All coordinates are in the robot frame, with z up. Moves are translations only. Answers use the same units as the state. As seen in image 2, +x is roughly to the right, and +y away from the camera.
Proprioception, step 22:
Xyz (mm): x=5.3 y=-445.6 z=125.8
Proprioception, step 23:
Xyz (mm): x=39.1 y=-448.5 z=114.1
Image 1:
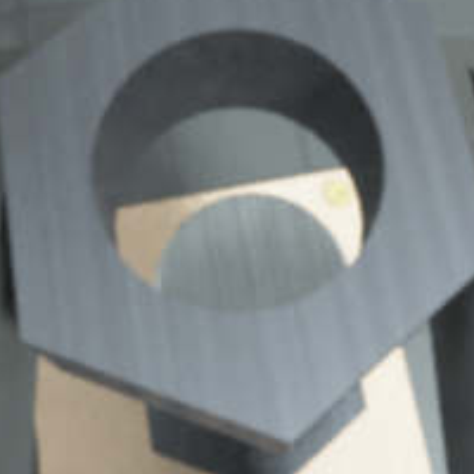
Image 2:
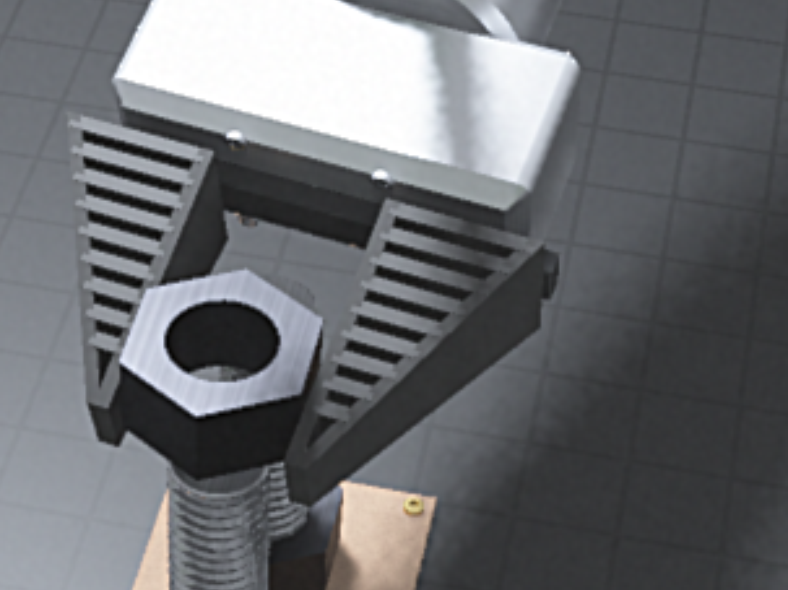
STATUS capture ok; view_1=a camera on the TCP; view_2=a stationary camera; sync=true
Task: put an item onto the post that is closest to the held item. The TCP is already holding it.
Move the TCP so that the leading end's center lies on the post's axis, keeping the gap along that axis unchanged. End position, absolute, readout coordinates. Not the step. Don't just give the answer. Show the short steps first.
Now at x=39.1 y=-448.5 z=114.1
Move by x=-0.1 y=3.2 z=0.0
x: 39.1 - 0.1 = 39.0
y: -448.5 + 3.2 = -445.3
z: 114.1 + 0.0 = 114.1
=> x=39.0 y=-445.3 z=114.1
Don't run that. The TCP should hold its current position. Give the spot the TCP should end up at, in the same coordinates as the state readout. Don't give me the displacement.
x=39.1 y=-448.5 z=114.1
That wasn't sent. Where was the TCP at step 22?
x=5.3 y=-445.6 z=125.8
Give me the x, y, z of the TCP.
x=39.1 y=-448.5 z=114.1
